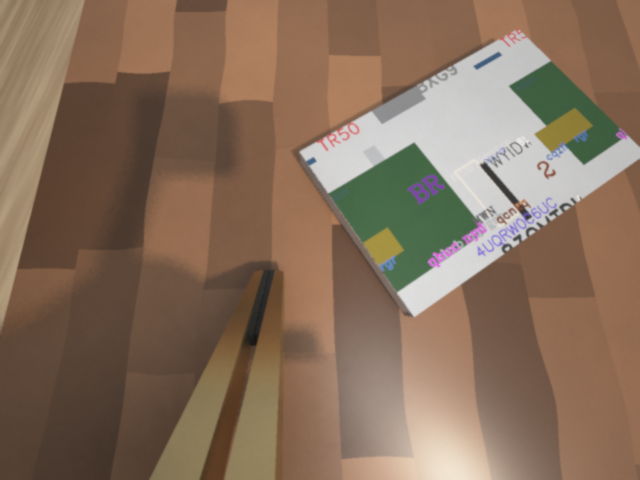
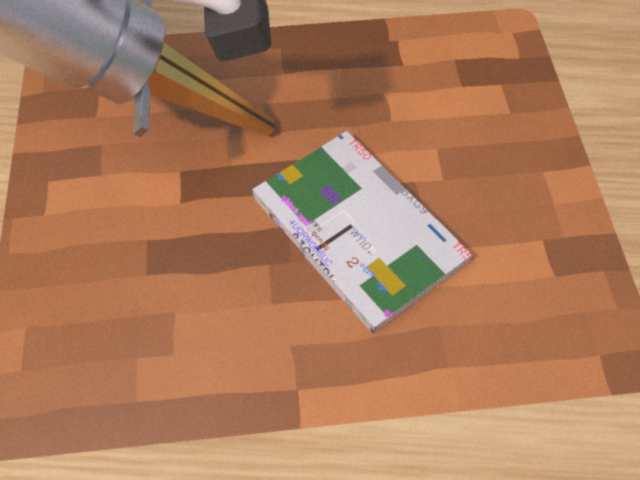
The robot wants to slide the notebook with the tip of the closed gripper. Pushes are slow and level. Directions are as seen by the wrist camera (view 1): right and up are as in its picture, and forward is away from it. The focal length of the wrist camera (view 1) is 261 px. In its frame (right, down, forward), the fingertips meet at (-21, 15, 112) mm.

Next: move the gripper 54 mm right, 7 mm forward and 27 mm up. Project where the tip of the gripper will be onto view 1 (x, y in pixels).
(391, 213)

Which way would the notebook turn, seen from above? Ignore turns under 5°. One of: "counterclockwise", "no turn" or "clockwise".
no turn

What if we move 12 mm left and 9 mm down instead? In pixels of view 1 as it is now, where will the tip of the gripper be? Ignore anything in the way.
(242, 297)

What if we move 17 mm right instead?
(309, 275)

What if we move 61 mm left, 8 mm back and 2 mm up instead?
(112, 274)
